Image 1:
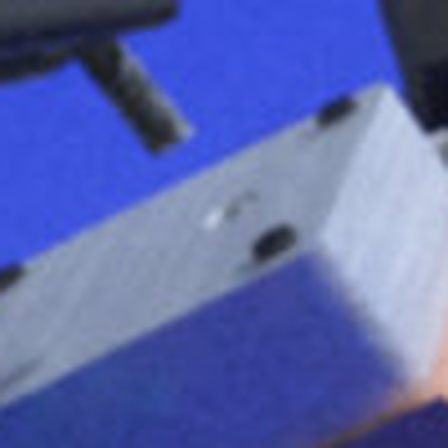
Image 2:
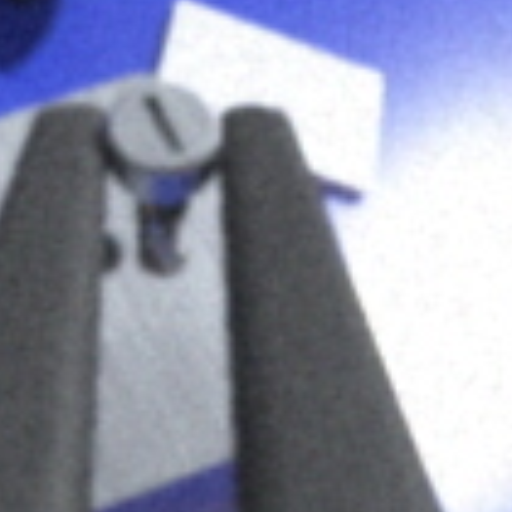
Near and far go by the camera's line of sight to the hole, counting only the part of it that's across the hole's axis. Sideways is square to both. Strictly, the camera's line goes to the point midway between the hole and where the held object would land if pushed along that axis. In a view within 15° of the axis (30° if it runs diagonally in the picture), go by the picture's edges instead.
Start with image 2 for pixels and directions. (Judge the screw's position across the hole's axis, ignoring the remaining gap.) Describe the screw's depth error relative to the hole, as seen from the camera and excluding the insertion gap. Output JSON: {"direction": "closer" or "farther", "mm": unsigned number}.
{"direction": "closer", "mm": 7}

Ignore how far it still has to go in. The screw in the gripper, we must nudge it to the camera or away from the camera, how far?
Away from the camera, 7 mm.

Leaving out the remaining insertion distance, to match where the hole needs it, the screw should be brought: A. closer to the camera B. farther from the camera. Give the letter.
B

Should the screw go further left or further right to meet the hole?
left
